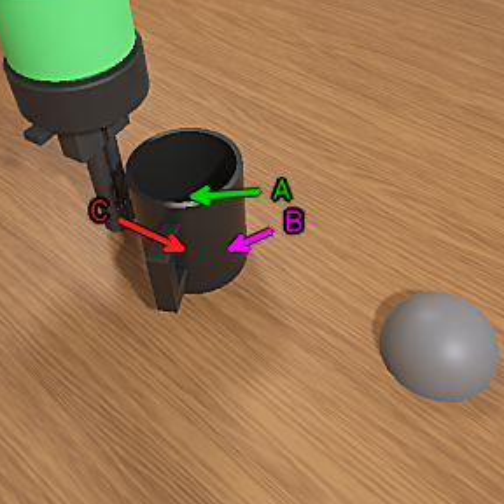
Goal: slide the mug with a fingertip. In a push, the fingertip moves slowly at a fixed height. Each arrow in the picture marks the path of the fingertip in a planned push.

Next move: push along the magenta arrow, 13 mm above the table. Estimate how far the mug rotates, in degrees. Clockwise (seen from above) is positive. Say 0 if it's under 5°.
17
